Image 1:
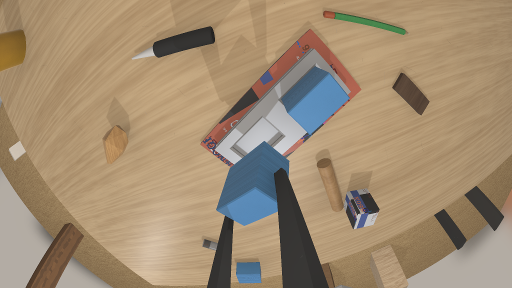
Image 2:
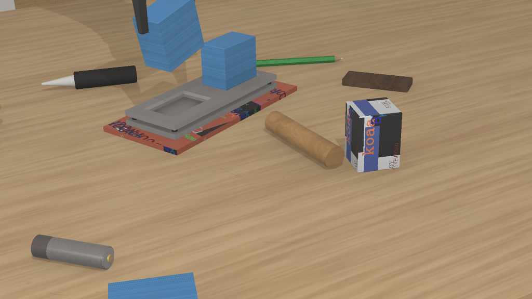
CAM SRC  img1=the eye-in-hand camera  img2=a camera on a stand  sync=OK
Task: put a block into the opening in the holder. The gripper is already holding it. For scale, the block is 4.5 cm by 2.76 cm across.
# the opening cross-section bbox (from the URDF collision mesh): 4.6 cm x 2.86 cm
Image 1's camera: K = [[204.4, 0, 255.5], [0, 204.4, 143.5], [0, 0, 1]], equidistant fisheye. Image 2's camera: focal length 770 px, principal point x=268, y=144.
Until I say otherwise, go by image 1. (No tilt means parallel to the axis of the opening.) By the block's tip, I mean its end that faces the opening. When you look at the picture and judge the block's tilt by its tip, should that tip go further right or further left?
The tip should go further left.

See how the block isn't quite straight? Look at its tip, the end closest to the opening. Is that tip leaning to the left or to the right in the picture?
Right

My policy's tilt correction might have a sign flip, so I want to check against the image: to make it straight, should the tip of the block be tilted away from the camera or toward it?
The tip should be tilted away from the camera.

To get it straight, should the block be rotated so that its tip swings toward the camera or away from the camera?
Away from the camera
